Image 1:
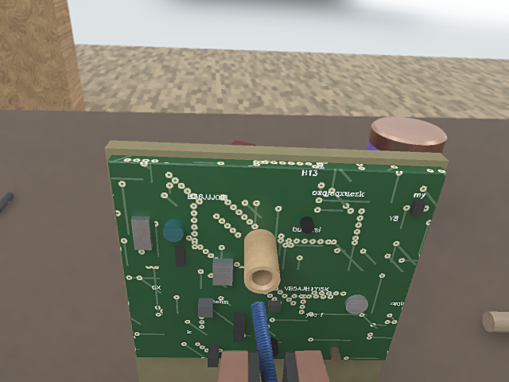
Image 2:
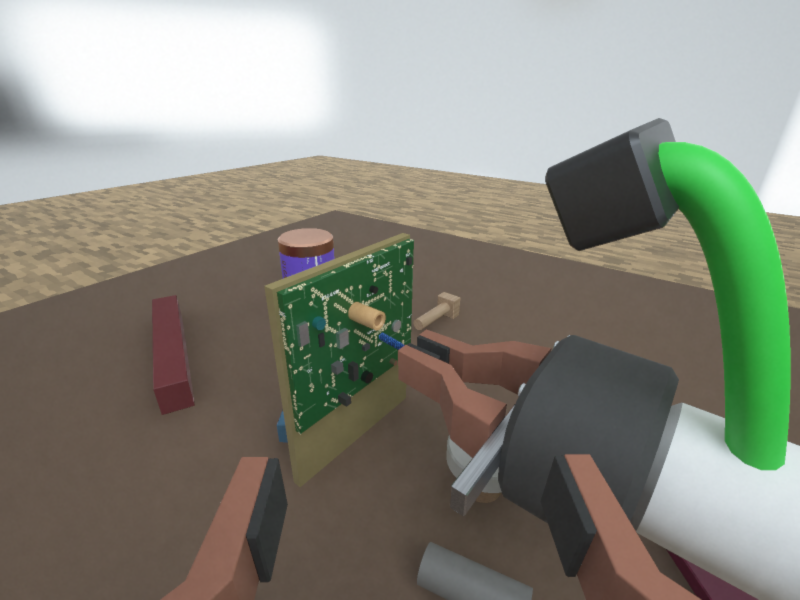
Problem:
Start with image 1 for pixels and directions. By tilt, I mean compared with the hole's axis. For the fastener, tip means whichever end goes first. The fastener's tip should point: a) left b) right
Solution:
b

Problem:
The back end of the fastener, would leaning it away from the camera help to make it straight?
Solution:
No

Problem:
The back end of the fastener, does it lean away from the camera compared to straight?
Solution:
Yes

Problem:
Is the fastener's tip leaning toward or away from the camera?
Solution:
It's leaning toward the camera.

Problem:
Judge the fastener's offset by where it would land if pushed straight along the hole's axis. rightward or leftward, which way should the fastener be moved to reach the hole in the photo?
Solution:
rightward

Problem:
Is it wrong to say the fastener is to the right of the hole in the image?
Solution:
Yes

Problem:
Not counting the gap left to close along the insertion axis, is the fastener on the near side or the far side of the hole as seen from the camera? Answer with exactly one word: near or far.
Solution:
far

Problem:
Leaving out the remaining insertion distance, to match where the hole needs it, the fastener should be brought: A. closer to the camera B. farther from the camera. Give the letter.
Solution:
A

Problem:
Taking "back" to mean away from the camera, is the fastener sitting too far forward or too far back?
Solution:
too far back
